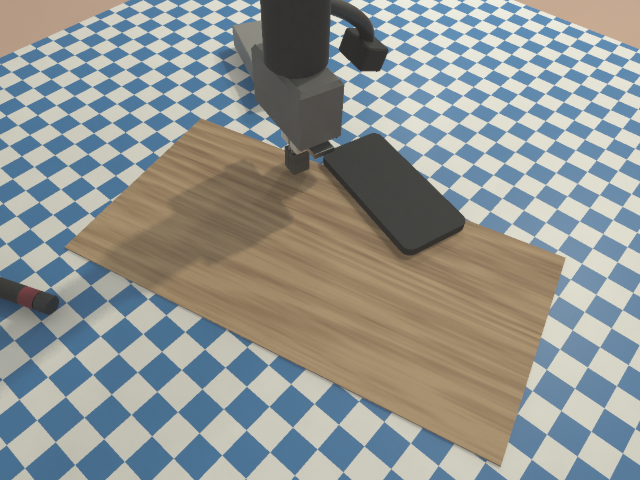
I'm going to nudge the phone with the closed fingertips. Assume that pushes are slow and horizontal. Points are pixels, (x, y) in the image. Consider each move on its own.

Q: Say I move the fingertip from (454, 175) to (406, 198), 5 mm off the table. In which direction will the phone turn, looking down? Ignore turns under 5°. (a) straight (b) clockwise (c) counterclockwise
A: b

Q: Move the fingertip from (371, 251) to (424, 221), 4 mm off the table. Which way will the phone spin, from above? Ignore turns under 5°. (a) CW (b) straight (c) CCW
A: c

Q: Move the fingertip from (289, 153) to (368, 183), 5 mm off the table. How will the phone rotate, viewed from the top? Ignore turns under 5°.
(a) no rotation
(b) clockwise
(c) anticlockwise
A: b

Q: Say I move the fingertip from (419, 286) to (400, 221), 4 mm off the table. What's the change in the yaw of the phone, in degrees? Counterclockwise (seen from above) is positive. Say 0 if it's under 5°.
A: 0

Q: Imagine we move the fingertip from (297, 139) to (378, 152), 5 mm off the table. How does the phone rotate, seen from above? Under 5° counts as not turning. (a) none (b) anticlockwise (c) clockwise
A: c

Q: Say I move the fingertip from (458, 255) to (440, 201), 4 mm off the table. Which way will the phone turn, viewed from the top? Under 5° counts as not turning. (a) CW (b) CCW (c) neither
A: b

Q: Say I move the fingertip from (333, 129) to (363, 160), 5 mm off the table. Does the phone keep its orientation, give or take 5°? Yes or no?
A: Yes

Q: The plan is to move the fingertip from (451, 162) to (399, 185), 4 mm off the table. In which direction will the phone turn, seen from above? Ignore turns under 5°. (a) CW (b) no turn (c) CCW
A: b

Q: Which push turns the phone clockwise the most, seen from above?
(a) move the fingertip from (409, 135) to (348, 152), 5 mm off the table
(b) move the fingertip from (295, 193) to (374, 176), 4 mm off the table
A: (b)
